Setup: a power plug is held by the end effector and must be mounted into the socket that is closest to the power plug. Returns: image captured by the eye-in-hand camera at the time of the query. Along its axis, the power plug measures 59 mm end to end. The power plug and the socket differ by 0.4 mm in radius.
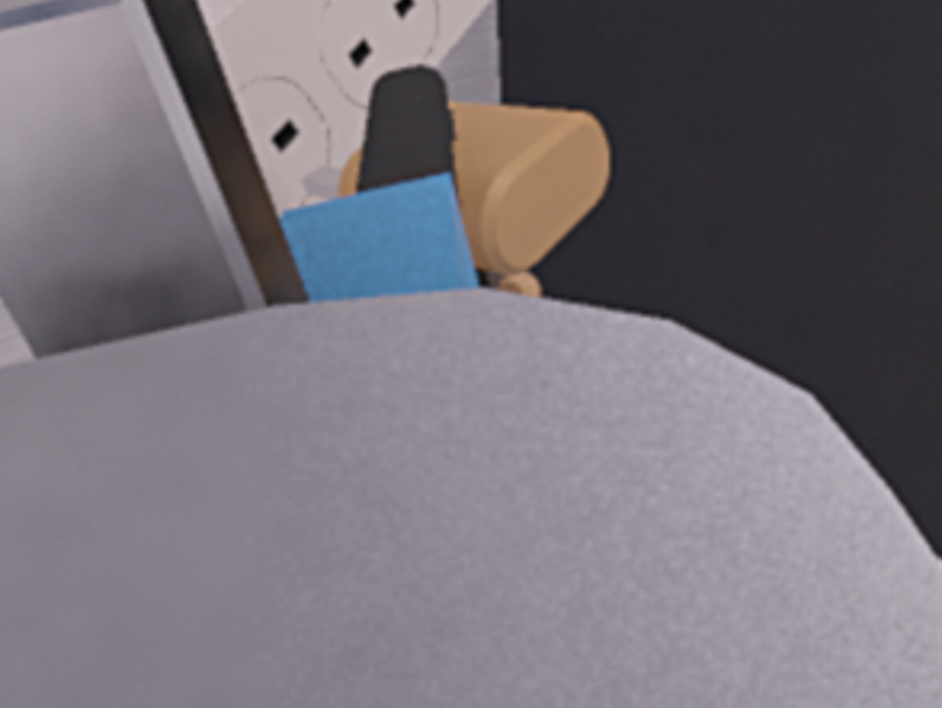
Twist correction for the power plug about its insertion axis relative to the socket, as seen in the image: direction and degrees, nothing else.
counterclockwise 19°
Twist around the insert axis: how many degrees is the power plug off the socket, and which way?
19°, clockwise
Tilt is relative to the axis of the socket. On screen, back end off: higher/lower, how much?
Higher, 2°
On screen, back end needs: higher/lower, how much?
Lower, 2°
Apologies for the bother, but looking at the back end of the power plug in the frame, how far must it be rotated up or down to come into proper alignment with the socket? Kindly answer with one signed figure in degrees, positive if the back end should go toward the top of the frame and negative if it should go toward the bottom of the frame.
-2°
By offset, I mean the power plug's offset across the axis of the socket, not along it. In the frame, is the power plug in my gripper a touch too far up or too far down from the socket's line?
up
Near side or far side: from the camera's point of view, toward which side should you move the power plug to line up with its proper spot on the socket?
Near side
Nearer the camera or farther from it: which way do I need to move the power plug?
Nearer the camera.
